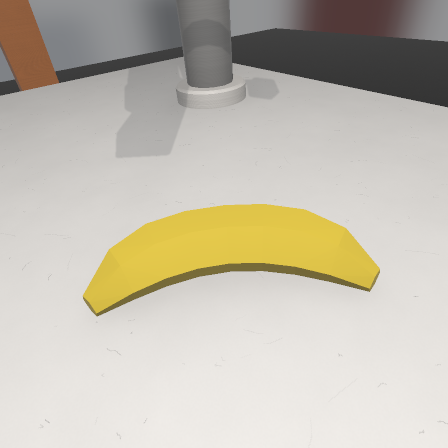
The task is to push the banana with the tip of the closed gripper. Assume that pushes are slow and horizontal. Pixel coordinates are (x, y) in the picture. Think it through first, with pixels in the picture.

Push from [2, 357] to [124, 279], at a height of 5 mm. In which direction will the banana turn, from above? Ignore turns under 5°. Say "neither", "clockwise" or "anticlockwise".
Center of mass: [228, 248]
Looking along the push, its line passes 31 mm left of the center of mass.
Pushing on the left turns it clockwise.
Answer: clockwise
